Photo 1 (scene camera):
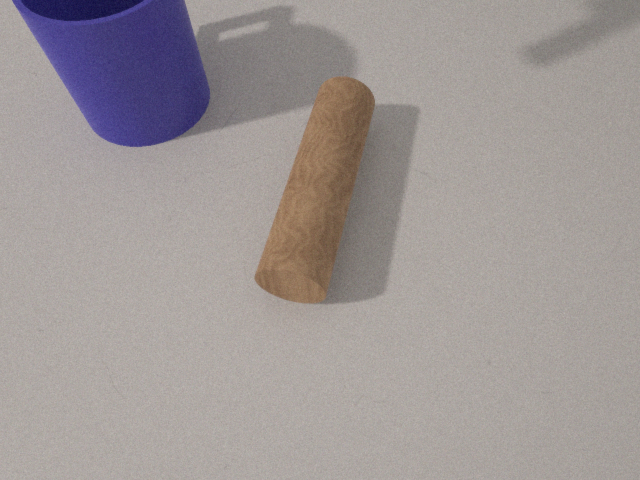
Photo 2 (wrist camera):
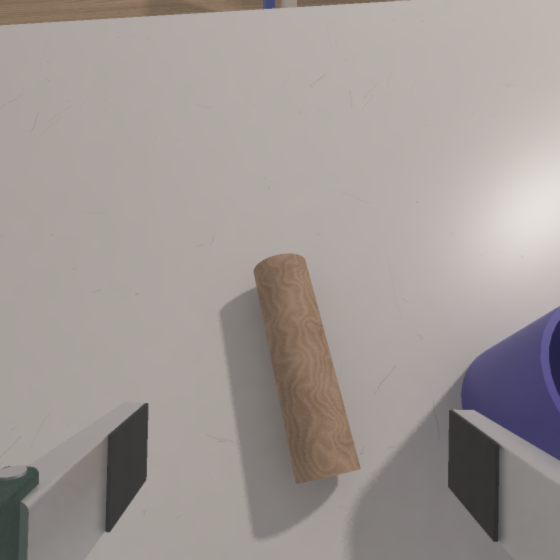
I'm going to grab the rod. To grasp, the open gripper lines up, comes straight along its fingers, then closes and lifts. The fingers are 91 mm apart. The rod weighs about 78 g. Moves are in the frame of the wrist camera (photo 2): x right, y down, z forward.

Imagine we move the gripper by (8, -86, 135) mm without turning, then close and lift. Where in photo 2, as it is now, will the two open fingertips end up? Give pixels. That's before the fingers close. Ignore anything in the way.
(230, 222) and (372, 225)

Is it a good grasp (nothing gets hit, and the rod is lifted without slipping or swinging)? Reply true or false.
false
